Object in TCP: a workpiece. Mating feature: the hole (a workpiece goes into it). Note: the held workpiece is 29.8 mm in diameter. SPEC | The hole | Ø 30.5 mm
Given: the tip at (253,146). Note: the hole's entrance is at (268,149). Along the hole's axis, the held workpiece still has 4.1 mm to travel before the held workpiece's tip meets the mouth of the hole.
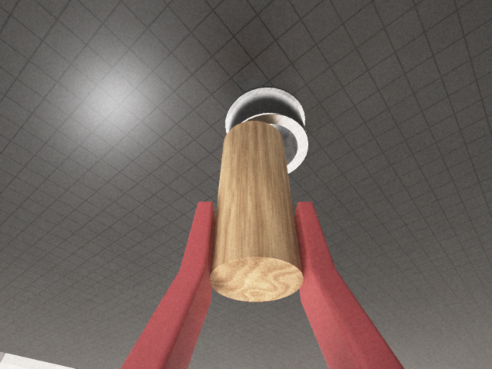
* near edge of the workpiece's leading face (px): (250,120)
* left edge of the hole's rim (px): (239,152)
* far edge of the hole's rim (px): (270,171)
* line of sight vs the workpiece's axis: 37°
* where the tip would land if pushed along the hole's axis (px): (253,141)
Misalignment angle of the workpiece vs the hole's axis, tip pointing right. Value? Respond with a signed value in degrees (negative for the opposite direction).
2
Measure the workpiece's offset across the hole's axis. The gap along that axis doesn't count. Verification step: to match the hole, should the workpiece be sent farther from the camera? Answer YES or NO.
YES
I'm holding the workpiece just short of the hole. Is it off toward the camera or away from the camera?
It's off toward the camera.
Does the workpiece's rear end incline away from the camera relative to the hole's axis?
yes
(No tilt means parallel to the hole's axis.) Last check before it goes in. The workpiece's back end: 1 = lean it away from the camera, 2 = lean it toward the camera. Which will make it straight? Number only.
2
